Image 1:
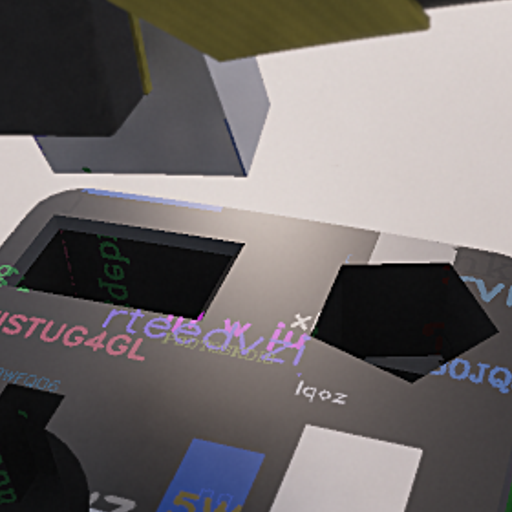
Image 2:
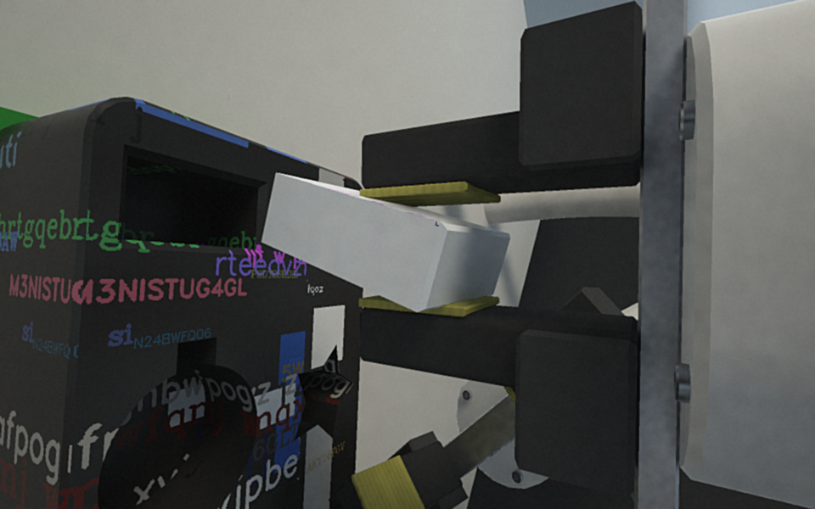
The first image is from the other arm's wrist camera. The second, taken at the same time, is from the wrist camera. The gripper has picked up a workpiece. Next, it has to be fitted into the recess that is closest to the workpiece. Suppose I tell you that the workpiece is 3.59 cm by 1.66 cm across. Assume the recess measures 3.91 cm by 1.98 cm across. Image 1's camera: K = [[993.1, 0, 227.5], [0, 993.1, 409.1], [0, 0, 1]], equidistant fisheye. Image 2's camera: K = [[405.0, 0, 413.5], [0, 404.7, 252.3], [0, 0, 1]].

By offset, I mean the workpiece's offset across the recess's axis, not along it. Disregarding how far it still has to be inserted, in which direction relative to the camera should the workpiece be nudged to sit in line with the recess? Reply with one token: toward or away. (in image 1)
away
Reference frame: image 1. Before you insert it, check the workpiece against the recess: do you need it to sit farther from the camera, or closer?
Farther
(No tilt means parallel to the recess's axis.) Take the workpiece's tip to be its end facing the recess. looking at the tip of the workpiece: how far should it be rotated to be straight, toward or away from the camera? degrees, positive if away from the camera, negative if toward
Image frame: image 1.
-12°
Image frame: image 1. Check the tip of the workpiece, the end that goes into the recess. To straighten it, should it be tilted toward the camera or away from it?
Toward the camera
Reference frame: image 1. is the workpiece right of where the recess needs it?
yes
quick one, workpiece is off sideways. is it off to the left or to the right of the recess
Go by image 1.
to the right
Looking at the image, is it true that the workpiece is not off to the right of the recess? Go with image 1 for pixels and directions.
No
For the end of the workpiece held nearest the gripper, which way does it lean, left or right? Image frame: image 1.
left
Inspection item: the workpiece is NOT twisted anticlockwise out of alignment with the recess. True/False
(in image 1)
False
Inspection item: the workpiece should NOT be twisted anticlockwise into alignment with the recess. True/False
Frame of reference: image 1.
True
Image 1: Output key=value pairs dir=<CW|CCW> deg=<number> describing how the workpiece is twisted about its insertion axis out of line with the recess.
dir=CCW deg=3
